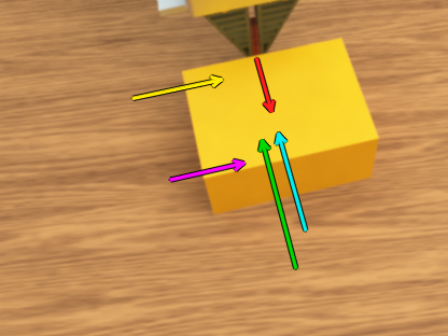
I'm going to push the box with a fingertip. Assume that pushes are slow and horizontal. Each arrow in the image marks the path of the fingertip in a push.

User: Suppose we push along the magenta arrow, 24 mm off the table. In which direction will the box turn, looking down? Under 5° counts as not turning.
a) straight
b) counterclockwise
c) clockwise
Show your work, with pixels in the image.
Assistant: The push goes from [171, 179] to [243, 163].
In the image, it goes mostly right.
The center of mass is at [278, 125].
The push's line passes below the center of mass.
Pushing right, below the center of mass, turns it counterclockwise.
Answer: b
